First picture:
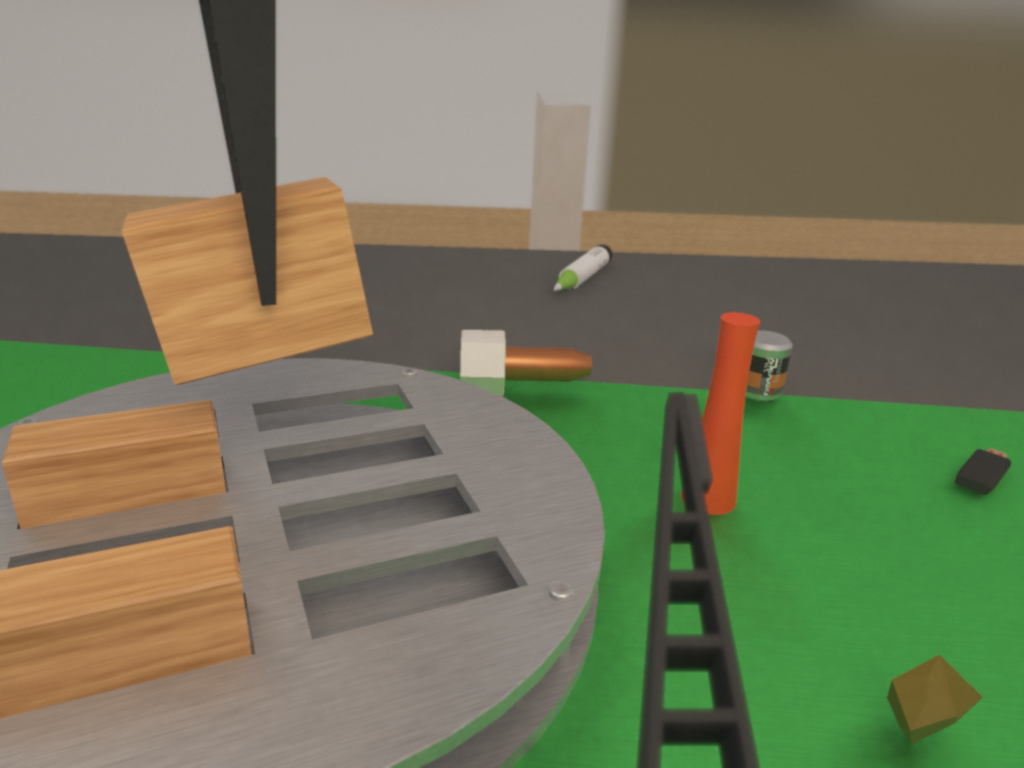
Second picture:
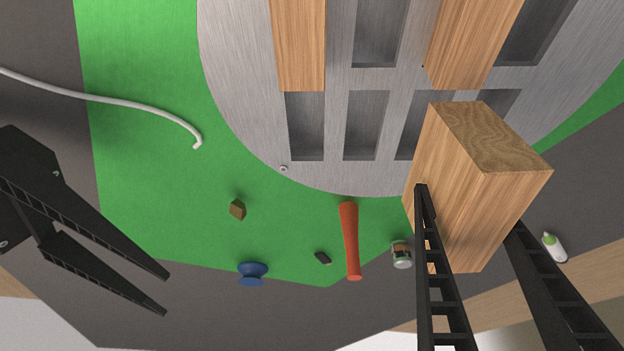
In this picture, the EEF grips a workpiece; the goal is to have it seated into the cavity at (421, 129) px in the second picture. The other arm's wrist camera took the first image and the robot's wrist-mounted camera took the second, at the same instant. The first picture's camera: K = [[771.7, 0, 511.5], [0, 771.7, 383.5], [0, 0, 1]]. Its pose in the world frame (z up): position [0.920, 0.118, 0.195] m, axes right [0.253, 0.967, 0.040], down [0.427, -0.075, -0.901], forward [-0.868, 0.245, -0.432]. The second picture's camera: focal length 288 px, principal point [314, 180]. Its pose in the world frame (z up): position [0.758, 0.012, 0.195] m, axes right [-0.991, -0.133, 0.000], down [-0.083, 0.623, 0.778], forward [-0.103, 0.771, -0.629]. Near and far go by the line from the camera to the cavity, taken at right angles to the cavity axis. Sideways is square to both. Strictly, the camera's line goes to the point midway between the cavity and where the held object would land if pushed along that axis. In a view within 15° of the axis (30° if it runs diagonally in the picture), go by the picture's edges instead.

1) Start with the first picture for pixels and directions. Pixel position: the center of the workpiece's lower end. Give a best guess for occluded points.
[273, 348]
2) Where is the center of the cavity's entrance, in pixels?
[353, 451]
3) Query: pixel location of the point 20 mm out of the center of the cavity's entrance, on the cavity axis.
[351, 403]
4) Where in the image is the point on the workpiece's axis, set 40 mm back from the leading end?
[239, 223]
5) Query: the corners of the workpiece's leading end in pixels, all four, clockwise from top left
[178, 361], [356, 317], [370, 336], [178, 385]
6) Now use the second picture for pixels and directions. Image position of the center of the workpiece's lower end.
[435, 156]
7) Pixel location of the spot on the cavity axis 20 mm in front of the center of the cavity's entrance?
[428, 150]
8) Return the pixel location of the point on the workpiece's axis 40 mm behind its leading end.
[473, 218]
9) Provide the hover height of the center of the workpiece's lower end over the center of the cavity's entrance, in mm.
49.0 mm
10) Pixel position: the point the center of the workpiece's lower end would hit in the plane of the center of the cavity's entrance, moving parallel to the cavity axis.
[413, 96]
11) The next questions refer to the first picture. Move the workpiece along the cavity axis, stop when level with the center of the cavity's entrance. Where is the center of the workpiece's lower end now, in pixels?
[287, 480]
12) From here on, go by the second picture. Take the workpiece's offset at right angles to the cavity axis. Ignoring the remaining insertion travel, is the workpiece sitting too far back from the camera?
No.
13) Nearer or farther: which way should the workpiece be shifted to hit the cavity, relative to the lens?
Farther
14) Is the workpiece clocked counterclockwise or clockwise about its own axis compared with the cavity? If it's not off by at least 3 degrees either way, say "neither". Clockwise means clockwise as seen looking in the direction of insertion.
neither
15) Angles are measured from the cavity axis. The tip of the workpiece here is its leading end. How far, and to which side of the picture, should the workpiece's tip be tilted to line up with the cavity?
7° to the right
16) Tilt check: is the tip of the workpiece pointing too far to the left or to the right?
left
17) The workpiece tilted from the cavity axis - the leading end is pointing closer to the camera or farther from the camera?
Farther
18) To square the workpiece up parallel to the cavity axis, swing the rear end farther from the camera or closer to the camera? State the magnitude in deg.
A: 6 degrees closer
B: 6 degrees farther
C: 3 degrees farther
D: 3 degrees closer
B
